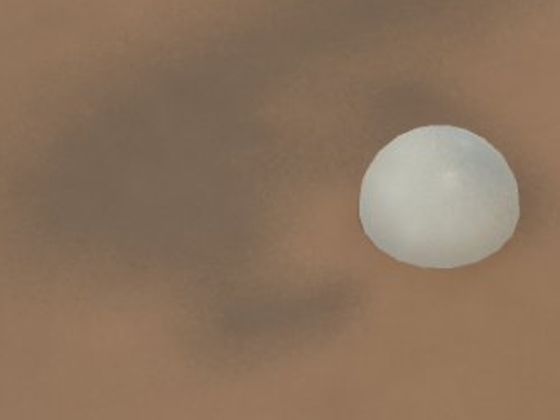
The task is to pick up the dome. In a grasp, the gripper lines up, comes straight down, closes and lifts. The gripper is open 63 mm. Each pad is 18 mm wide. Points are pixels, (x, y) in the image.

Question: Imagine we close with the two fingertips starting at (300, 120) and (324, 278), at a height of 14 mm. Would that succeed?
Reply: No.
